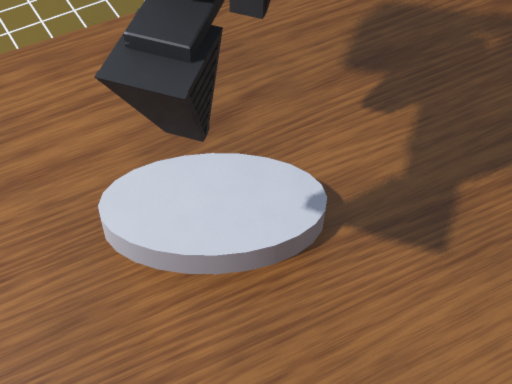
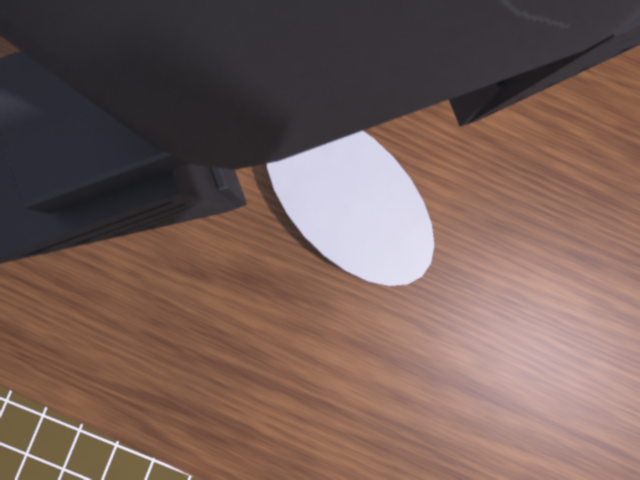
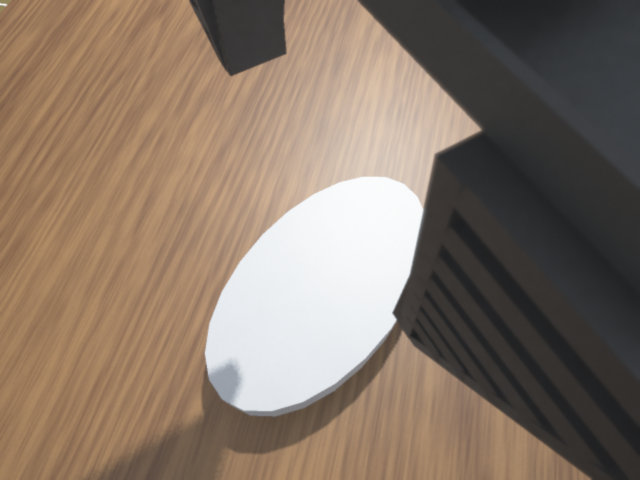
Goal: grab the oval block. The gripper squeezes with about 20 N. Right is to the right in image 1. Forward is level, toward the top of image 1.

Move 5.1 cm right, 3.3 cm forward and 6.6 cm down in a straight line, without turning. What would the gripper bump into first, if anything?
Nothing
